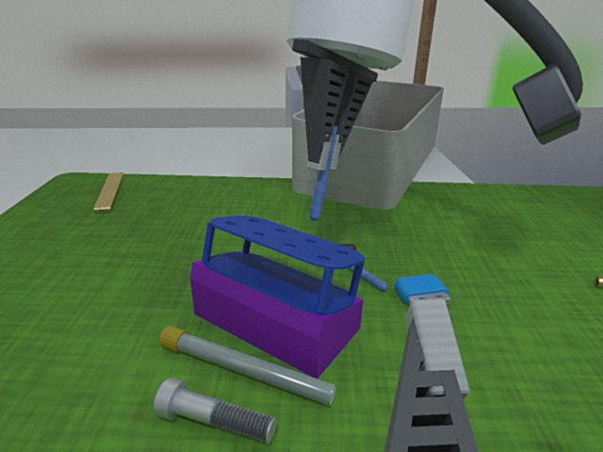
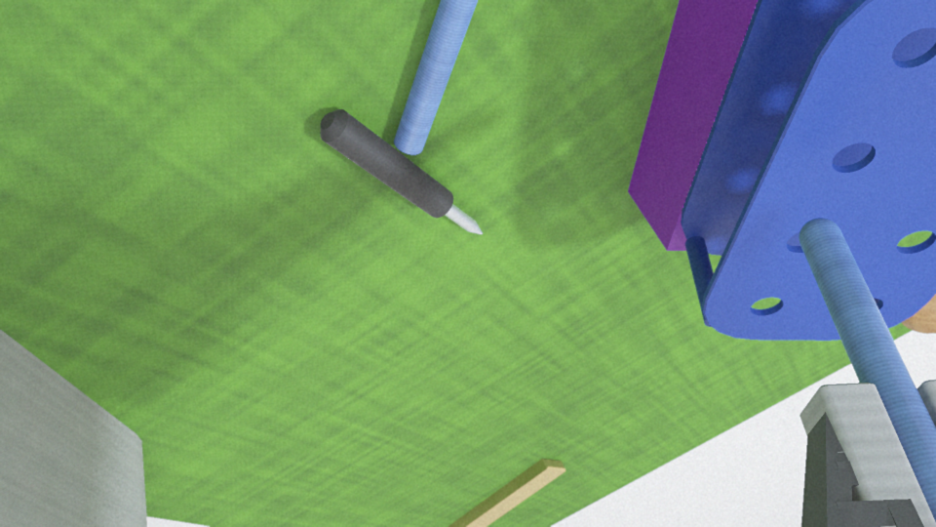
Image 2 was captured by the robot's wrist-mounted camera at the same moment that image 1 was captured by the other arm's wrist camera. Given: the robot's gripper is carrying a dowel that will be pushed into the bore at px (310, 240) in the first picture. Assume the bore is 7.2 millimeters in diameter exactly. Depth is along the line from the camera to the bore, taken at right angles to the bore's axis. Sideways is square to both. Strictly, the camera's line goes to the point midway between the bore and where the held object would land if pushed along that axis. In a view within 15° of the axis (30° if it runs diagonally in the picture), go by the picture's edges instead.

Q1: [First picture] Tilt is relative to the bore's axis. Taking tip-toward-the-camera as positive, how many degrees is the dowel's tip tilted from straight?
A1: -2.0 degrees

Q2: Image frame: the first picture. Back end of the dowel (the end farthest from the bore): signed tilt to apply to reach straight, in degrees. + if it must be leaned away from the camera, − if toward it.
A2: 2.0°

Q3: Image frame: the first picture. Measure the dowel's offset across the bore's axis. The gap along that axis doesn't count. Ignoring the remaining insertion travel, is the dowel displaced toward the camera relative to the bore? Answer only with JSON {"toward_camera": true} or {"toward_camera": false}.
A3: {"toward_camera": false}

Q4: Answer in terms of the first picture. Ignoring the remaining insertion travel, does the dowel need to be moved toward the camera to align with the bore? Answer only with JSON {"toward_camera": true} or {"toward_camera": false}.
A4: {"toward_camera": true}
